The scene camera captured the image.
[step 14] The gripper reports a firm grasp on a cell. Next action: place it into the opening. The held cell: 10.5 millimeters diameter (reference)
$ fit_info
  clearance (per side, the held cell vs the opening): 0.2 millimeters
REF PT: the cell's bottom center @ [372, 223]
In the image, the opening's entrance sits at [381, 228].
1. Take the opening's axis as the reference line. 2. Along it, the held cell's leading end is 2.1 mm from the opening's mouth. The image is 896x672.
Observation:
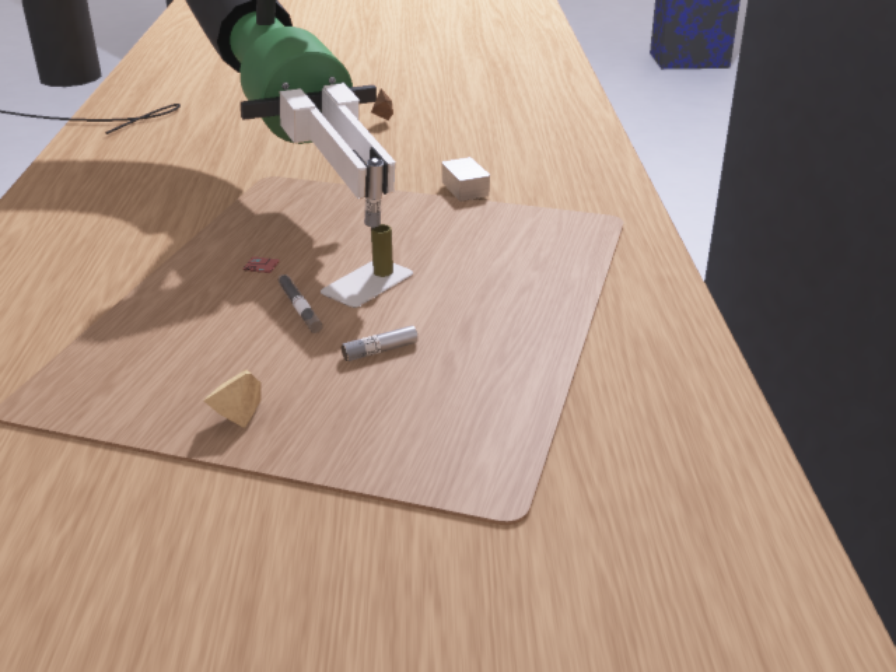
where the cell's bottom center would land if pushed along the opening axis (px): [372, 226]
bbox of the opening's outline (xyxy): [372, 224, 389, 232]
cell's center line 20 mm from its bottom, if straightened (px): [370, 194]
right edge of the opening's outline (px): [389, 228]
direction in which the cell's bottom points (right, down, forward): [-0.08, 0.78, 0.62]
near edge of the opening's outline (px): [381, 232]
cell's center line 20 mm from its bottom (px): [373, 196]
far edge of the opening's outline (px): [380, 224]
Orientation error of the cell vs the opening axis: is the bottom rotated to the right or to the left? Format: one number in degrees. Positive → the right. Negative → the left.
-5
